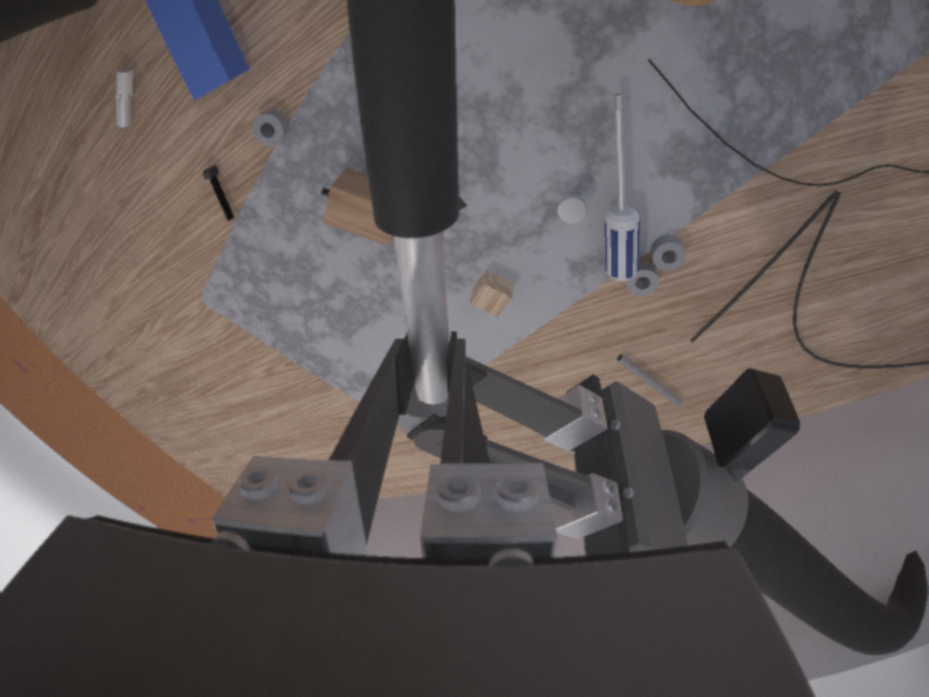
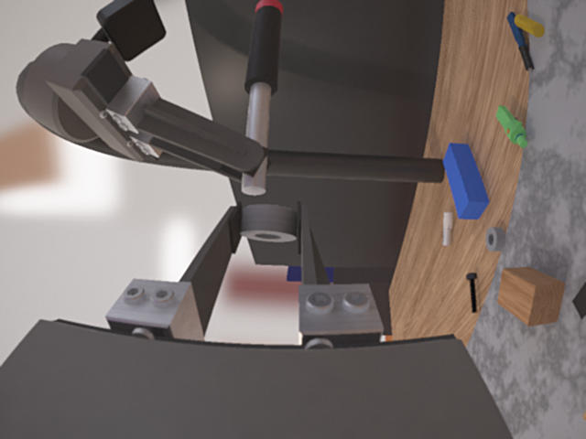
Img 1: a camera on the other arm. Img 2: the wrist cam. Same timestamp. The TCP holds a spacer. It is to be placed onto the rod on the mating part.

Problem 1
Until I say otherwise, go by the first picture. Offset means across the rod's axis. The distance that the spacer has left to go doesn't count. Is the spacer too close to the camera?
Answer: No.
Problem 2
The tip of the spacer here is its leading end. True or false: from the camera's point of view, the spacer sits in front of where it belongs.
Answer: False
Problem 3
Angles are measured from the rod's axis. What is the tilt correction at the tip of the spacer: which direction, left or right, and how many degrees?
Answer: Left, 2°
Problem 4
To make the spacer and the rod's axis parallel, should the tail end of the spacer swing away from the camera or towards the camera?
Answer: Away
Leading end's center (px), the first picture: (428, 387)
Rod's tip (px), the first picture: (434, 389)
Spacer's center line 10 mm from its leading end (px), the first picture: (429, 406)
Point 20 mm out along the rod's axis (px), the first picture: (438, 424)
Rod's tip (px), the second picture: (253, 190)
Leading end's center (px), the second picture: (270, 212)
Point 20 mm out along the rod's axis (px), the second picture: (251, 232)
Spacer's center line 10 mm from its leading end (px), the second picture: (268, 233)
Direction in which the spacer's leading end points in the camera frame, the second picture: [0.06, -0.97, 0.24]
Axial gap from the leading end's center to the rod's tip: 9.6 mm
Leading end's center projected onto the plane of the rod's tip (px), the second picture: (270, 193)
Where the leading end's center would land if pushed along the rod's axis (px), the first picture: (425, 369)
